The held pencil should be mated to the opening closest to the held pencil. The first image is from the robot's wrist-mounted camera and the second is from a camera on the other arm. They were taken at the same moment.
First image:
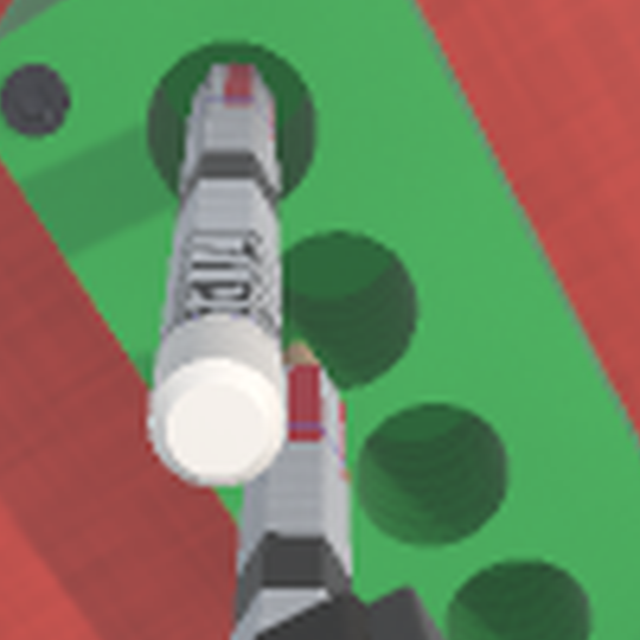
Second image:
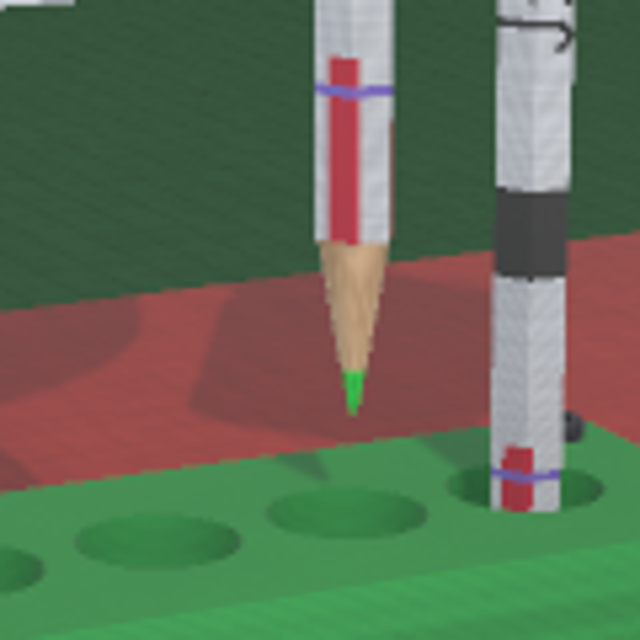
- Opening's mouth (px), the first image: (336, 312)
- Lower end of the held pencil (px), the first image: (298, 339)
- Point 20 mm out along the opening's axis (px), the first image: (345, 391)
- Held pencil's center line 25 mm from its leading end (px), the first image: (296, 449)
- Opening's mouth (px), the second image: (346, 513)
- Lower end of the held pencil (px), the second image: (353, 411)
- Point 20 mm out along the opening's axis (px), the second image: (346, 294)
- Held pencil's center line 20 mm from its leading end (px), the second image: (353, 187)
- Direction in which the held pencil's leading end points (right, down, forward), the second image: [-0.03, 0.90, 0.44]
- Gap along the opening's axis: 8.4 mm
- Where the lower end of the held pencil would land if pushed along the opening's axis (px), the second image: (353, 500)
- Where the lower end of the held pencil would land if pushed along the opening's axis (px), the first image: (296, 308)

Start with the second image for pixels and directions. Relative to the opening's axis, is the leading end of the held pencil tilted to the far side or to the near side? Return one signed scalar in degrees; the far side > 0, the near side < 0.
-1.3

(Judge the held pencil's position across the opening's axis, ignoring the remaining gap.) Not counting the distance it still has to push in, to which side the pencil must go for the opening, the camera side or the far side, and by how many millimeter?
To the camera side, 3.7 mm.

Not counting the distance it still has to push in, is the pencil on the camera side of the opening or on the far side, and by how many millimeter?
On the far side, 3.7 mm.

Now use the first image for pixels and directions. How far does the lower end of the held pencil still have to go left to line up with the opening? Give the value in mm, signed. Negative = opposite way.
-3.6
